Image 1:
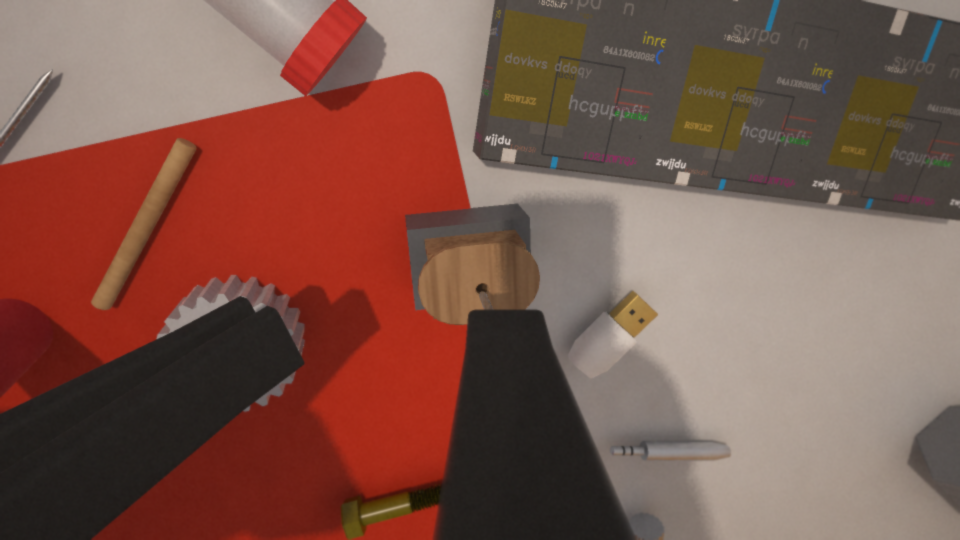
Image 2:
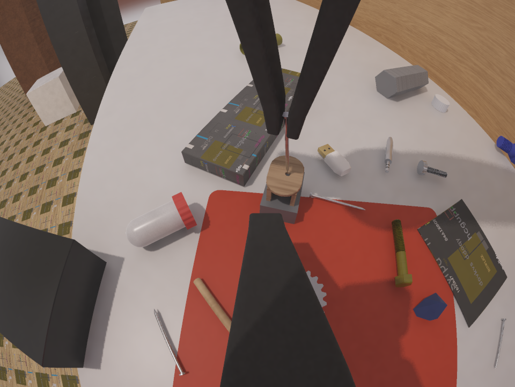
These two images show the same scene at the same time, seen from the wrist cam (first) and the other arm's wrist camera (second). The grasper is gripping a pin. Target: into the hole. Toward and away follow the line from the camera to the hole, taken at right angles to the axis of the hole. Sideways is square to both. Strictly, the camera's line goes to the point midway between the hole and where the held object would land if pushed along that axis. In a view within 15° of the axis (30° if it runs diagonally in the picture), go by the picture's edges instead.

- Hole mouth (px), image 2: x=287, y=173
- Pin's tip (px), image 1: x=481, y=291
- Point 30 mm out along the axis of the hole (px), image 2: x=293, y=140
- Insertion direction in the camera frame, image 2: [0.00, 0.56, 0.83]
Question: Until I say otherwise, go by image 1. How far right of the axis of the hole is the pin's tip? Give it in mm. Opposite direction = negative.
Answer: -0.4
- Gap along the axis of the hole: 2.4 mm
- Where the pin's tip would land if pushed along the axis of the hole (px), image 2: x=287, y=174
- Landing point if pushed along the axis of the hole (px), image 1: x=480, y=288
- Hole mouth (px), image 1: x=482, y=289
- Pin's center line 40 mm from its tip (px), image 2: x=286, y=124
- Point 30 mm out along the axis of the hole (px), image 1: x=503, y=342
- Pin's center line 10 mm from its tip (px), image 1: x=486, y=303
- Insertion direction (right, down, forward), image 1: [-0.17, -0.34, 0.92]
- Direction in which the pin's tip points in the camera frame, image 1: [-0.13, -0.25, 0.96]
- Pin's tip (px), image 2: x=287, y=171
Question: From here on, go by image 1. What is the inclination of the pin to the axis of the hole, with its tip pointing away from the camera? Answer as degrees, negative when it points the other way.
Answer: +6
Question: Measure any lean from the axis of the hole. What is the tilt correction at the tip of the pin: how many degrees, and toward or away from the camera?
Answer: 6° toward the camera
